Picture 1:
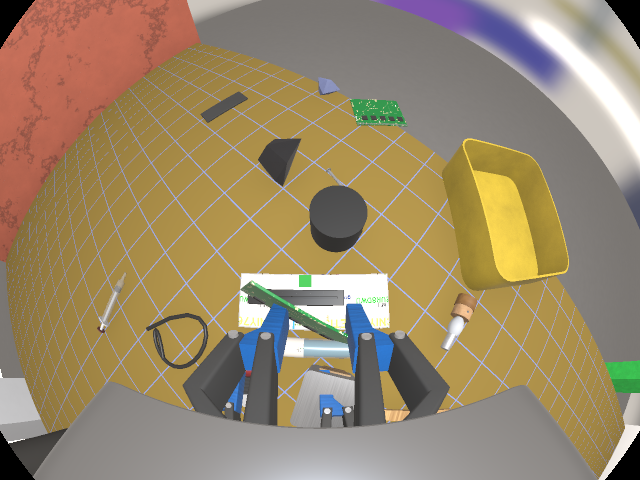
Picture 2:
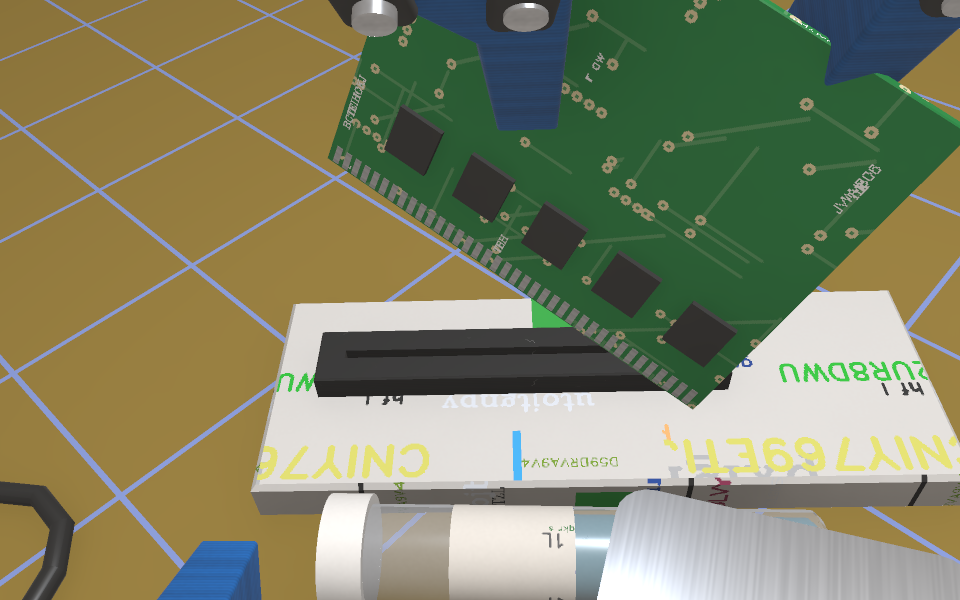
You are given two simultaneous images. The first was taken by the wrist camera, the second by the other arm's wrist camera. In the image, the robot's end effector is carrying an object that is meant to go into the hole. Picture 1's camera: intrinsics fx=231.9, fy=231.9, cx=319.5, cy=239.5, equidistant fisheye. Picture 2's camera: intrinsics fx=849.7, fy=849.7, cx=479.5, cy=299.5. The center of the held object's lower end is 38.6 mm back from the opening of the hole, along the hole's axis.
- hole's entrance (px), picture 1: (294, 297)
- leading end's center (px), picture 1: (285, 315)
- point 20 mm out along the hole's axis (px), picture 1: (292, 295)
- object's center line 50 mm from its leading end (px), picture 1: (310, 319)
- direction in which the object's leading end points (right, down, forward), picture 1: [-0.40, 0.26, 0.88]
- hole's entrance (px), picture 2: (520, 350)
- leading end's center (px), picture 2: (508, 279)
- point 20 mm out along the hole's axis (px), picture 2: (519, 286)
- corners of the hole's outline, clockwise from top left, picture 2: (351, 350), (691, 343), (693, 351), (349, 357)
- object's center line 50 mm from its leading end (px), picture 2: (651, 42)
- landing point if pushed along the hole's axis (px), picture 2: (511, 413)
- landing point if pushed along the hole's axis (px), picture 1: (291, 315)
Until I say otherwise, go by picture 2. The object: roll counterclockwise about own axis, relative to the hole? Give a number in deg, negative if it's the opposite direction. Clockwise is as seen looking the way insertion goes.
-27
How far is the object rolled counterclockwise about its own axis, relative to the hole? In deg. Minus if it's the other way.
-27
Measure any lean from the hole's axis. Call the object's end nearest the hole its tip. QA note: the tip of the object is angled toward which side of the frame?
Left
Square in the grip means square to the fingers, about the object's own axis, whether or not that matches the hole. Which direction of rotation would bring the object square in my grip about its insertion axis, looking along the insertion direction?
Counterclockwise
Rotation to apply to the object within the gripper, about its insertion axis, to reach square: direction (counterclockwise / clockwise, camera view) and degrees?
counterclockwise, 28°
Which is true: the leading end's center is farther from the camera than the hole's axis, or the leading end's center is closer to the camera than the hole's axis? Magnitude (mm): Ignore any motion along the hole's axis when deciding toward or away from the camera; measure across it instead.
closer, 17 mm
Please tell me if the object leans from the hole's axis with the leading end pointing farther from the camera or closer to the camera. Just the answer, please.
farther
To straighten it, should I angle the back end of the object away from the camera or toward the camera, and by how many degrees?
Away from the camera, 2 degrees
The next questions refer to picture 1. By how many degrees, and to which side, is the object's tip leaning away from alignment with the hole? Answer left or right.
24 degrees, left
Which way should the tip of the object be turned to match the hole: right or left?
Right
